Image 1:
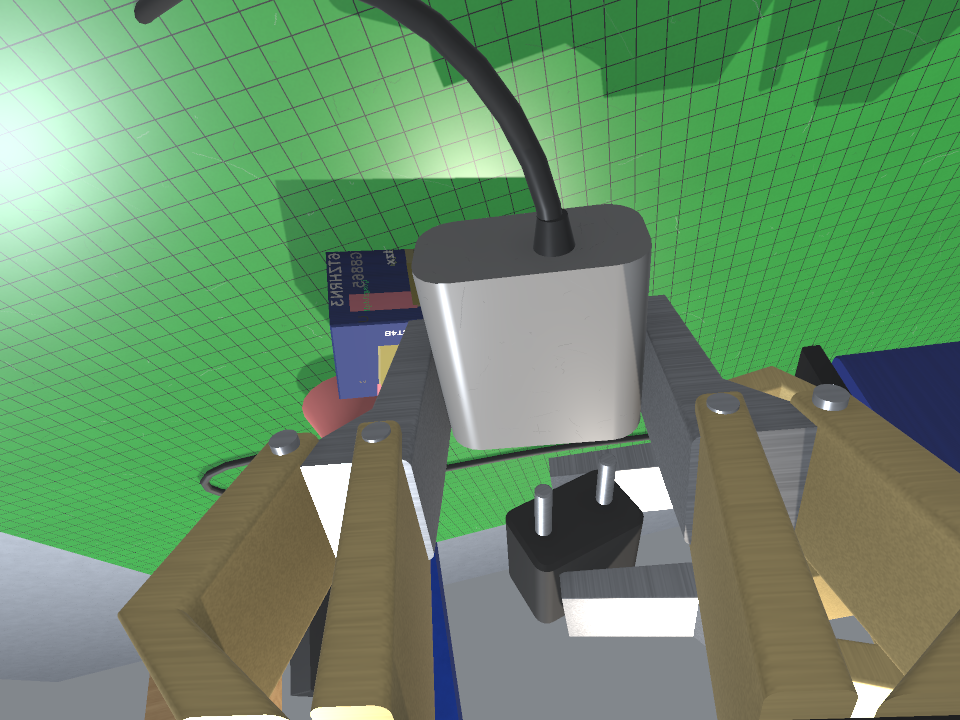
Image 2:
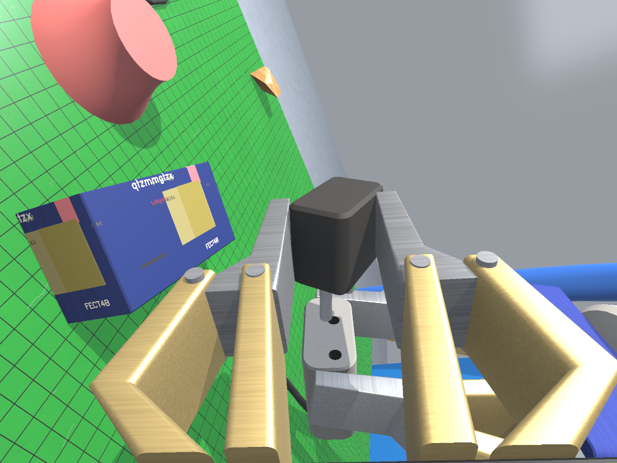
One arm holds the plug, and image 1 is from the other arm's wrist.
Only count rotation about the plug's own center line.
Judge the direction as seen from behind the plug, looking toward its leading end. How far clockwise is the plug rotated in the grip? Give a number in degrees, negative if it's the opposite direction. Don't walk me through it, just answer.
28.0
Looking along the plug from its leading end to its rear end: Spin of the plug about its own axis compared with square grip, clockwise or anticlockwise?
Anticlockwise
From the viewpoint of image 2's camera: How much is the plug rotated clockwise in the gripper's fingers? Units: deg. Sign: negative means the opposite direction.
28.0
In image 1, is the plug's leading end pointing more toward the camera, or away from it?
Toward
